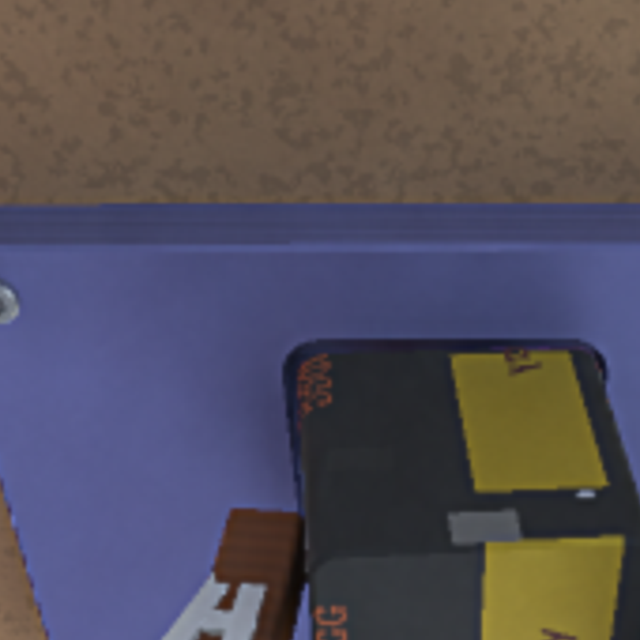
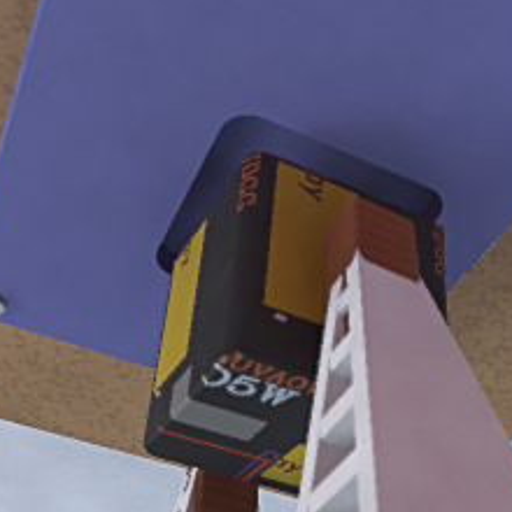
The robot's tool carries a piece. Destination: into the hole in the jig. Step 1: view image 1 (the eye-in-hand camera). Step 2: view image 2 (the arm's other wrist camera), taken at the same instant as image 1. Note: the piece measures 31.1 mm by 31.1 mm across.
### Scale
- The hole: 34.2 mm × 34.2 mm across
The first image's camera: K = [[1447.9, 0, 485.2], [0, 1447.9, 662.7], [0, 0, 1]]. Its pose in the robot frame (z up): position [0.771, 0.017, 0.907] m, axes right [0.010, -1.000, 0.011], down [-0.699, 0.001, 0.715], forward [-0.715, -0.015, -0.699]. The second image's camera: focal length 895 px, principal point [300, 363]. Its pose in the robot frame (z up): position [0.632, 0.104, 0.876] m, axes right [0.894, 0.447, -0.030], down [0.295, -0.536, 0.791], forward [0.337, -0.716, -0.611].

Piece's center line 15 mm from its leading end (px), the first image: [460, 558]
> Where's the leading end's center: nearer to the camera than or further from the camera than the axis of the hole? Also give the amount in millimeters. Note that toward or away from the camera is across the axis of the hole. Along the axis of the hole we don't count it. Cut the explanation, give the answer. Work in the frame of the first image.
Nearer, 1.7 mm
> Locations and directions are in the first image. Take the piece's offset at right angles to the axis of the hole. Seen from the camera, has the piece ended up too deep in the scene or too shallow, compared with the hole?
Too shallow
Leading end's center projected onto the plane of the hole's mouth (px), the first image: [446, 458]
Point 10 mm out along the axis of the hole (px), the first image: [446, 529]
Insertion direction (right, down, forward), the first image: [-0.01, -0.72, 0.70]
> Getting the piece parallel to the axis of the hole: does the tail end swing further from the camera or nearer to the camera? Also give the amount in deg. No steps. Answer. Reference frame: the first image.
Further, 1°
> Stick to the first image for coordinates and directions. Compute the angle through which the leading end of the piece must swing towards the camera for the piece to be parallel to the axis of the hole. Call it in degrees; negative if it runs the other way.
1
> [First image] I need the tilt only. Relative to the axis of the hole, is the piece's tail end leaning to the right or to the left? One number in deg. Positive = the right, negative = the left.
6
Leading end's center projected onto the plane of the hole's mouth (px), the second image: [304, 238]
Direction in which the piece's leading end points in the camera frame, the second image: [0.06, -0.85, 0.52]
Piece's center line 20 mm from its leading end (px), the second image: [295, 362]
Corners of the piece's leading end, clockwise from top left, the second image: [256, 146], [447, 227], [340, 326], [172, 267]
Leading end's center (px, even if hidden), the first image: [446, 470]
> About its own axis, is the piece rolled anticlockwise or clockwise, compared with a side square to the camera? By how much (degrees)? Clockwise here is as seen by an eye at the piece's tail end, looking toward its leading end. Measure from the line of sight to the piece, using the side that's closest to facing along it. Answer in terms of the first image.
Clockwise, 9°
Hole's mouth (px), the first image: [447, 470]
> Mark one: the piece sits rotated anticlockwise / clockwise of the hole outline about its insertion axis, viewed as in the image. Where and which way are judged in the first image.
clockwise
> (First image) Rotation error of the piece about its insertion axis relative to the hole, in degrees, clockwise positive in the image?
+2
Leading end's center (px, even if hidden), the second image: [303, 248]
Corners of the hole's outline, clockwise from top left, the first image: [277, 339], [610, 338], [592, 583], [306, 584]
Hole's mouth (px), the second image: [293, 234]
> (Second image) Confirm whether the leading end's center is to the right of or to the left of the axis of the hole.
Right
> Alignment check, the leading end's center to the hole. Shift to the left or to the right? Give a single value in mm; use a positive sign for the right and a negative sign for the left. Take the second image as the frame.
-1.6
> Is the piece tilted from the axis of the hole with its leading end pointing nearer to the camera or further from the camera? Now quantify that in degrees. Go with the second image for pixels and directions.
Nearer, 6°
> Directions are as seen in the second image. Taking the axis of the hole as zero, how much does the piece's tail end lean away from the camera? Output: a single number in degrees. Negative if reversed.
6
